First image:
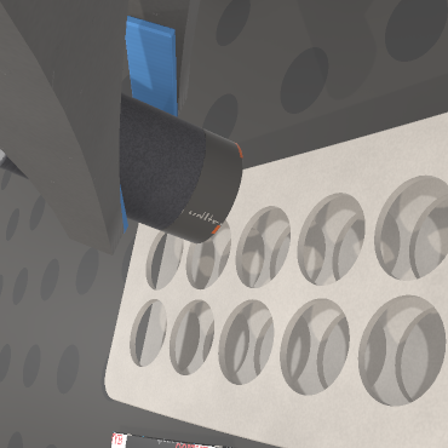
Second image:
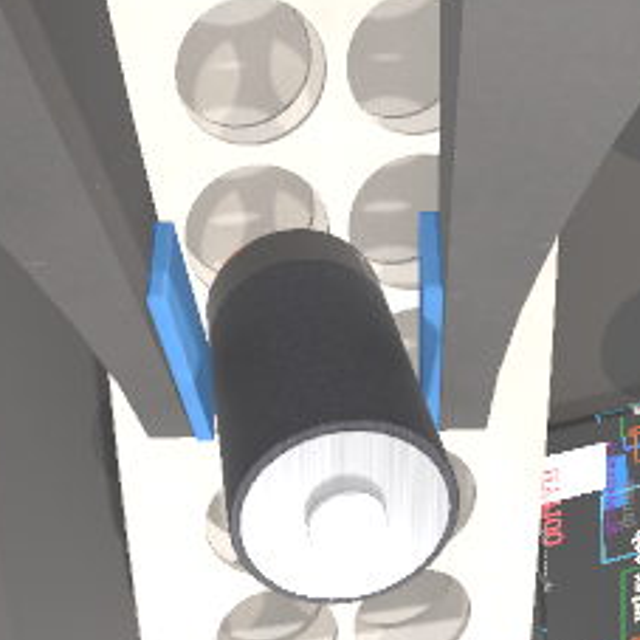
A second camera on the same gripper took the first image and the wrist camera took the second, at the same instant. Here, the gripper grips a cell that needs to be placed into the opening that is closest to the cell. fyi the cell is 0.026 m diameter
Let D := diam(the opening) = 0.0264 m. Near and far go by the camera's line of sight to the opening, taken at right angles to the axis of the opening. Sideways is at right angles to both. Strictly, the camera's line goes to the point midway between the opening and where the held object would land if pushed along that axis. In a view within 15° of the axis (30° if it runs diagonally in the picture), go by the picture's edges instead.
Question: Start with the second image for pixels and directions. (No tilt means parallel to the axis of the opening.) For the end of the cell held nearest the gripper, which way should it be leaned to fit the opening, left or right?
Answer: right
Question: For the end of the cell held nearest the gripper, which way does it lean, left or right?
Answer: left
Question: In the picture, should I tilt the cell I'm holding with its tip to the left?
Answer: Yes
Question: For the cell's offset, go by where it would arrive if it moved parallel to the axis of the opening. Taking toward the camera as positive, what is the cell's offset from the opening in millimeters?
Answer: 1.7 mm
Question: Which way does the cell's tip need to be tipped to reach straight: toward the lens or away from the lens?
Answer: Away from the lens, by 5°.
